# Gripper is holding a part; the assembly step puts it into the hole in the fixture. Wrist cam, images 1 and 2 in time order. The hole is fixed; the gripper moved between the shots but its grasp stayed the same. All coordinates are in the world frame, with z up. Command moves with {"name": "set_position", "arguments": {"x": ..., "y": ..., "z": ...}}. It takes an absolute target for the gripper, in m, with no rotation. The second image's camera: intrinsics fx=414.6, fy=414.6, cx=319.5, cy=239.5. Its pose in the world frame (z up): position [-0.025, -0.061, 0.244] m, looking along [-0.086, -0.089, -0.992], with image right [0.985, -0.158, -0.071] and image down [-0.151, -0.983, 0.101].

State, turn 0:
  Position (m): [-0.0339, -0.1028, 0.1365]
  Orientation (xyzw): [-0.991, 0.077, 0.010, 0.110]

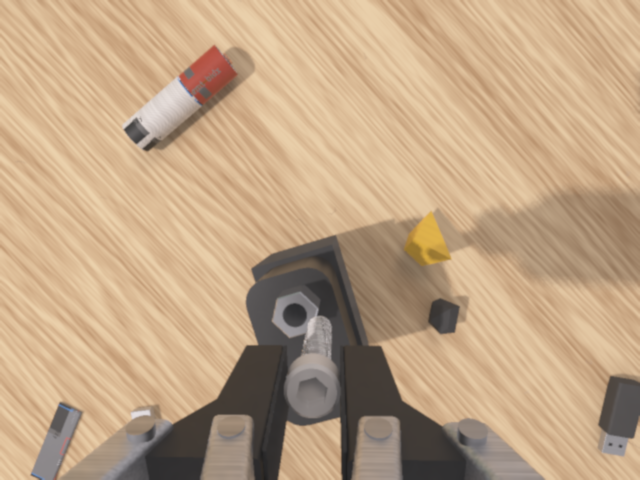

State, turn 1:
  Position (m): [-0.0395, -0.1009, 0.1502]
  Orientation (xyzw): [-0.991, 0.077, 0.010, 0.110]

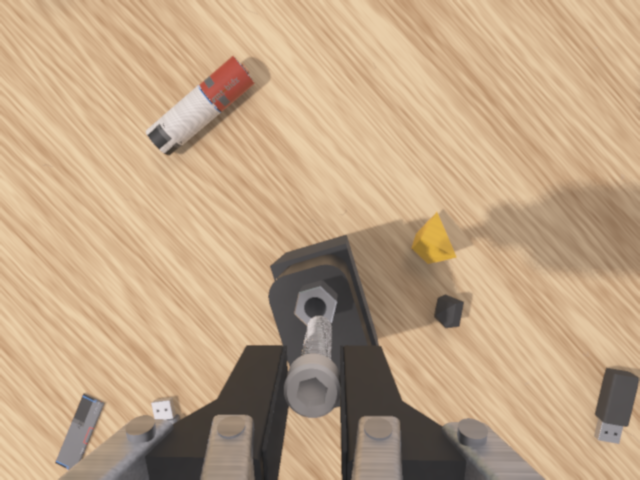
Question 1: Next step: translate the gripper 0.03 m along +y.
{"name": "set_position", "arguments": {"x": -0.0395, "y": -0.0709, "z": 0.1502}}
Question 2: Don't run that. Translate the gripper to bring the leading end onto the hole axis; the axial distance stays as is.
{"name": "set_position", "arguments": {"x": -0.0424, "y": -0.0994, "z": 0.1502}}
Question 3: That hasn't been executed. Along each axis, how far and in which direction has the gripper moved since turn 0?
[-0.0056, 0.0019, 0.0137]
